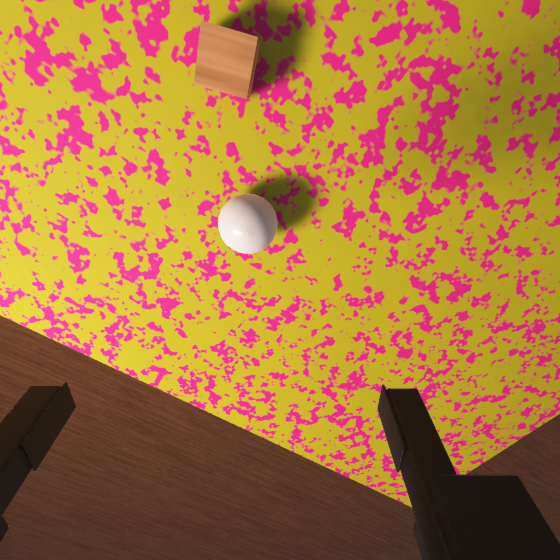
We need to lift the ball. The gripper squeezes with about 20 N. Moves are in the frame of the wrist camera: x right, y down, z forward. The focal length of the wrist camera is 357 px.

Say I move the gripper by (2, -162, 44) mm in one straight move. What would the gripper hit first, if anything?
Nothing

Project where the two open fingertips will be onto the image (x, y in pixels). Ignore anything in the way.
(131, 20) and (358, 24)

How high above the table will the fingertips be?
31 mm
